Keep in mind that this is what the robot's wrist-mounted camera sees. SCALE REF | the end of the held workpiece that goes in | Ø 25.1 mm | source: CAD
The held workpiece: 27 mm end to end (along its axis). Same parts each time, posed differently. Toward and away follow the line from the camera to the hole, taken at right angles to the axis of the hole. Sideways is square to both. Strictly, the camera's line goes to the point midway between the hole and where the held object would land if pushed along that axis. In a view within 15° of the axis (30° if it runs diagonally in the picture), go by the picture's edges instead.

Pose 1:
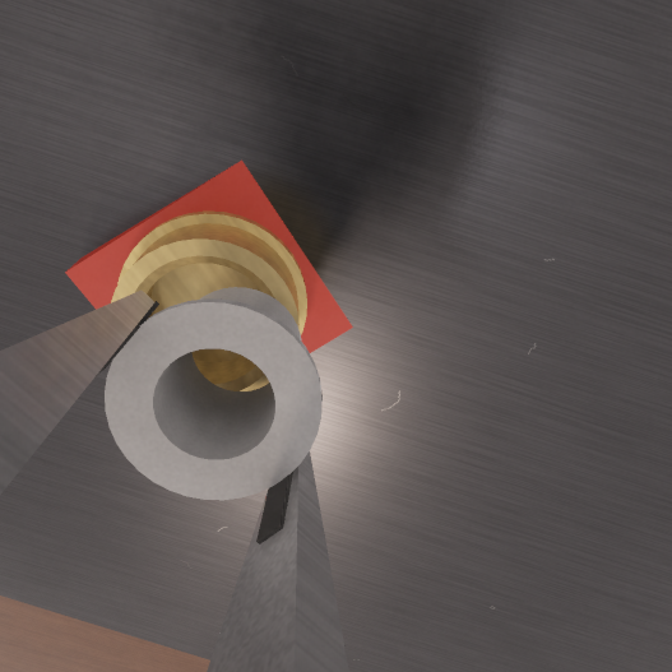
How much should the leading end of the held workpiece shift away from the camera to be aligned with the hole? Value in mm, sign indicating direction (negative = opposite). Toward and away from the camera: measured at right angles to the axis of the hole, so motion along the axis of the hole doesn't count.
-1.6
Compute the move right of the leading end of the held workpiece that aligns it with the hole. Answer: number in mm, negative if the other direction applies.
-7.3
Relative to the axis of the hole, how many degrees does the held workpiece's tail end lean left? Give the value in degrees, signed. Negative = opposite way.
5
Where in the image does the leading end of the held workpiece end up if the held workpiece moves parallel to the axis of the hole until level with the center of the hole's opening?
(240, 344)
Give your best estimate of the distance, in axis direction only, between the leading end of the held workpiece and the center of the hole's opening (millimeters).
1.4 mm

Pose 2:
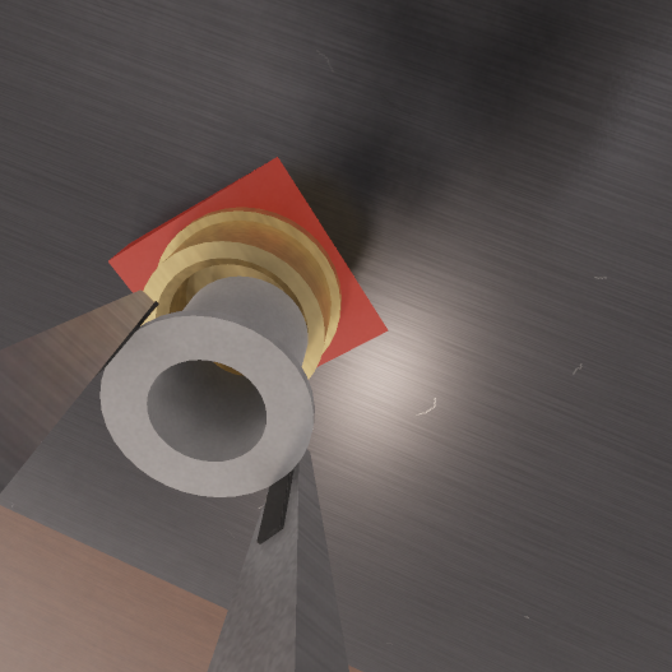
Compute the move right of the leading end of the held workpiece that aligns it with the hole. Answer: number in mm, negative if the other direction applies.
-2.8
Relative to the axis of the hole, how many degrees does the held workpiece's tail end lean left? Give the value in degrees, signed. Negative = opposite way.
0
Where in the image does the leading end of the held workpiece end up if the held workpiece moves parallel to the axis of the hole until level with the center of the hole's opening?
(245, 334)
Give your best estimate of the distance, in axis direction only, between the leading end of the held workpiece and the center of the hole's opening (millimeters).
0.2 mm

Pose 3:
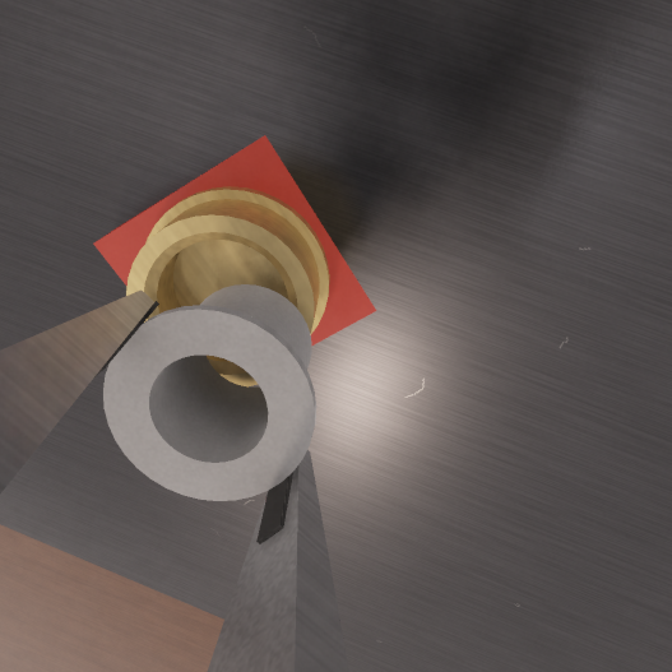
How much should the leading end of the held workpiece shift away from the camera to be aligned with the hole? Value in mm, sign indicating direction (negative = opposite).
-4.0
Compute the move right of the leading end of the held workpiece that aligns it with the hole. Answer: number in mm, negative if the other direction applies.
-8.4
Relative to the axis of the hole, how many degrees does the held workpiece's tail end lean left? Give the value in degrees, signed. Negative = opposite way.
4
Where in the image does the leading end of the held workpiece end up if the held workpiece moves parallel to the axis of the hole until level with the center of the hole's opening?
(251, 340)
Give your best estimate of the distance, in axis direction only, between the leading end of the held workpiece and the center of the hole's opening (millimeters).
1.6 mm

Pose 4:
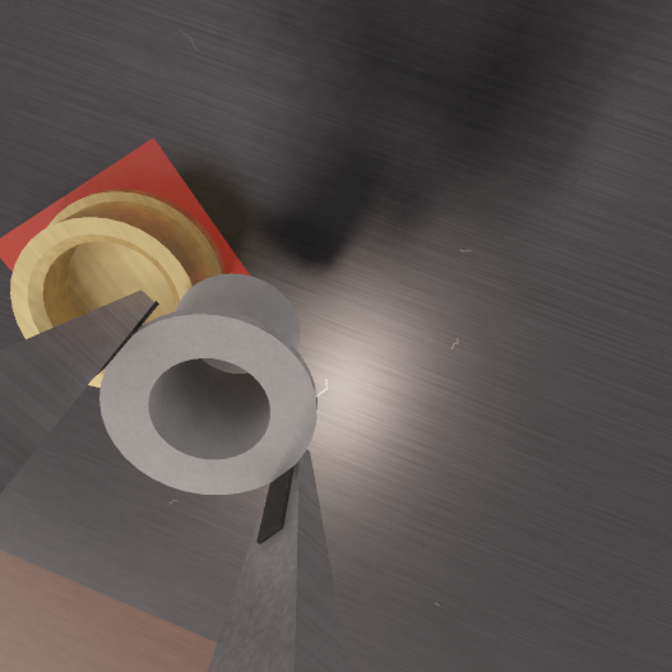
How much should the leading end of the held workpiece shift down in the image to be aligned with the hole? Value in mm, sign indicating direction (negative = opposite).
-4.2
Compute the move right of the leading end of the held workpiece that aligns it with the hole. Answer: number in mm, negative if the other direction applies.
-26.4
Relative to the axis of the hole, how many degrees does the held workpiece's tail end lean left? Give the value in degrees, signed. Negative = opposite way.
-2
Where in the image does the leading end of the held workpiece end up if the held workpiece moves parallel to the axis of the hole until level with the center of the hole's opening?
(239, 327)
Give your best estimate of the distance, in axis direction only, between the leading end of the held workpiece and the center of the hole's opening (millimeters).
2.3 mm

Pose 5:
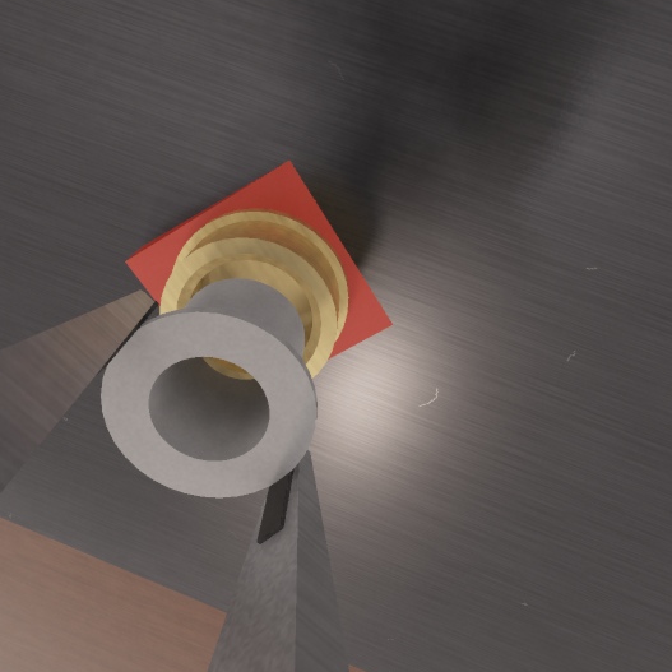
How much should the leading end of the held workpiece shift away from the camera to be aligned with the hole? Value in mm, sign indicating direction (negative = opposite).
0.0
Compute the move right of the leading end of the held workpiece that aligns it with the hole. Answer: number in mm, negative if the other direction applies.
0.0
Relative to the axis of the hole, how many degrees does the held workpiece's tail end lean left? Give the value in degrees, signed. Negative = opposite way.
0
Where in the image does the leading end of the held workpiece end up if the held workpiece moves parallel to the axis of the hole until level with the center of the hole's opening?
(248, 322)
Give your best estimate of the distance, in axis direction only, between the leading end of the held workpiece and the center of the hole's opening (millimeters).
7.1 mm

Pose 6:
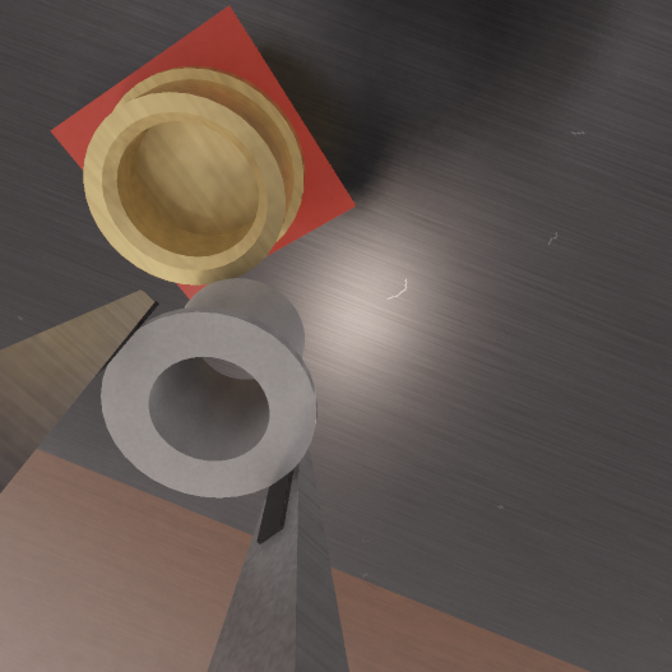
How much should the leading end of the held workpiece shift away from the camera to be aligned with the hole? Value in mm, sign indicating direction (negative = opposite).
-19.3
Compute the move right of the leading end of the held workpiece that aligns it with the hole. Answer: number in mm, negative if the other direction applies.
-21.7
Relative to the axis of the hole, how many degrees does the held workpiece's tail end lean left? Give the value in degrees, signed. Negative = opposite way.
3
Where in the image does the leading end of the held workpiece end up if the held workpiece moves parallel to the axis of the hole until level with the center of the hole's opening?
(246, 324)
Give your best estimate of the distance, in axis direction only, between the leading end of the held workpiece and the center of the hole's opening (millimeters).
5.0 mm

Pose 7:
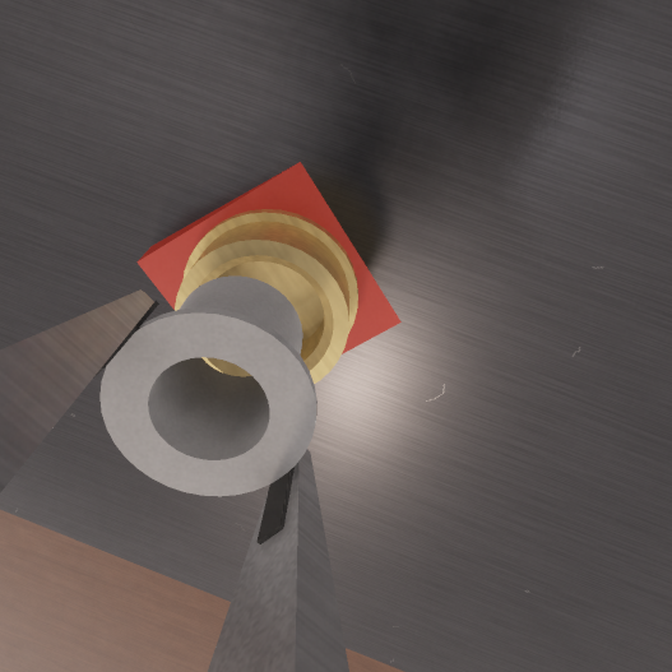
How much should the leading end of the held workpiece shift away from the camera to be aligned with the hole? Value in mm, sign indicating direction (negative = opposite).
0.3
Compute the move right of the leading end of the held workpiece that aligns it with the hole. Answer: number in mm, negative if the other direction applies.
3.5
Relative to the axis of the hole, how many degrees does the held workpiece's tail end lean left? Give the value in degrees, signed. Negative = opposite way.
0
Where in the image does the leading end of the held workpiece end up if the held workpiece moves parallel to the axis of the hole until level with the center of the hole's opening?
(247, 316)
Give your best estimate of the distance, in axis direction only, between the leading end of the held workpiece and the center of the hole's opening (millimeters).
9.0 mm
